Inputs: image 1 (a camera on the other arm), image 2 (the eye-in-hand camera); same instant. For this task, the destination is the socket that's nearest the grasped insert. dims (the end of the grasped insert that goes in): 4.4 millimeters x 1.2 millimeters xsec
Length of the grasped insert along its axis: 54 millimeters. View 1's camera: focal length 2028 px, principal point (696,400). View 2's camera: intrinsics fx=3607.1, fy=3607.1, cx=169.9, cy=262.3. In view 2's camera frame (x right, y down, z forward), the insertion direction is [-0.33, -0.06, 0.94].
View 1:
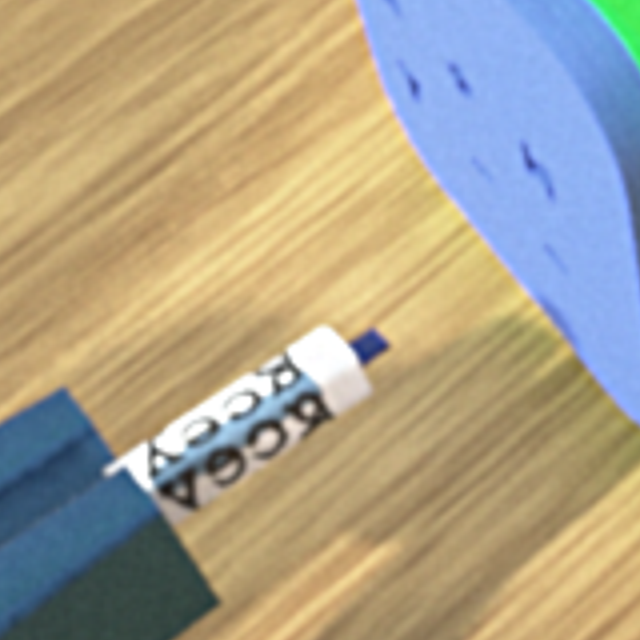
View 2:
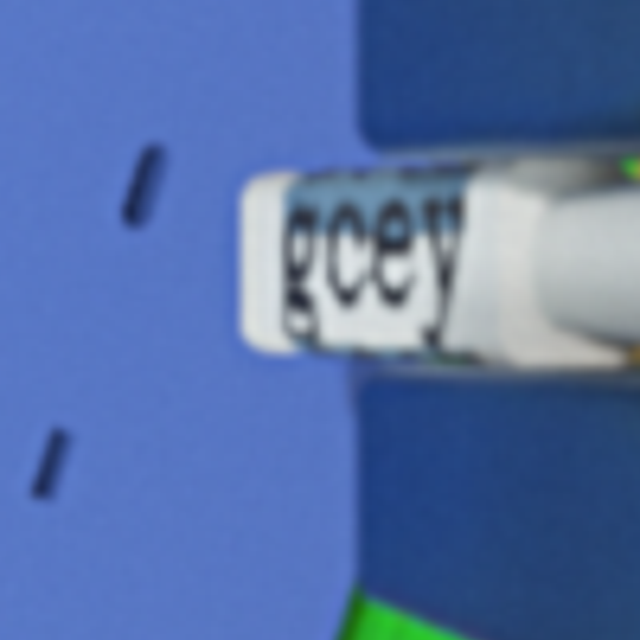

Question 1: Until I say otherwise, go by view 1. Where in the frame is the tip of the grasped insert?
(382,337)
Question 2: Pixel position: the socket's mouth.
(556,259)
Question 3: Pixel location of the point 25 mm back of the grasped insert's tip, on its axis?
(192,462)
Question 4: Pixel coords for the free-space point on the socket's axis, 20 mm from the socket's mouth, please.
(406,348)
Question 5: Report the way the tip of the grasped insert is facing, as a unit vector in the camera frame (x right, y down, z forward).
[0.78, -0.55, 0.28]
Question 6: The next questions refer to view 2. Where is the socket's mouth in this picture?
(145,186)
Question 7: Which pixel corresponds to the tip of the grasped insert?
(268,262)
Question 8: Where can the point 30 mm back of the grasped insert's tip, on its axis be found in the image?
(537,262)
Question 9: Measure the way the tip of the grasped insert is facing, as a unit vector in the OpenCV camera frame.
[-0.35, 0.00, 0.94]
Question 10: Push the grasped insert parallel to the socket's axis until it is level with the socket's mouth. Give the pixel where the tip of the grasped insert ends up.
(131,240)
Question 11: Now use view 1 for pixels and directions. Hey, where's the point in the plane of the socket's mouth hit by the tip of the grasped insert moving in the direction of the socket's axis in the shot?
(542,243)
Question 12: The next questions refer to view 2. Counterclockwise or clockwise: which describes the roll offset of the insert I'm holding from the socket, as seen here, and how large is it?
Counterclockwise, 18.3°.
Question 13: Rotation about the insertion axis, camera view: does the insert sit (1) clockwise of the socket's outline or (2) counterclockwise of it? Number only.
2
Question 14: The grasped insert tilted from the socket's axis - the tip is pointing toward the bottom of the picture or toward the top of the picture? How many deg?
down, 3.4°
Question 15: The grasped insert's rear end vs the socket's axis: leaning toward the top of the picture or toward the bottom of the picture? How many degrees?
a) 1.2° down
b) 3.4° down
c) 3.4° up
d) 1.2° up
c
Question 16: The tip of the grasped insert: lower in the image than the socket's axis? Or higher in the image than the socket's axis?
lower
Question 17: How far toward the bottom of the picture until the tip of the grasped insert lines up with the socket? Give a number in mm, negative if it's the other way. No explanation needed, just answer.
-3.1
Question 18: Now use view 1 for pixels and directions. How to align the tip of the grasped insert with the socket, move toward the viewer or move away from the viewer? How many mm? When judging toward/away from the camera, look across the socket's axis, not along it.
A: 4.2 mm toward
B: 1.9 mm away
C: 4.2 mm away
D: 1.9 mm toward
D
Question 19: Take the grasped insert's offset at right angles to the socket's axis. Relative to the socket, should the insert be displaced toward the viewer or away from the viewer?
Toward the viewer
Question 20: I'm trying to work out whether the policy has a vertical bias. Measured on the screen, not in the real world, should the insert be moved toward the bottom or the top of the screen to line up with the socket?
Bottom
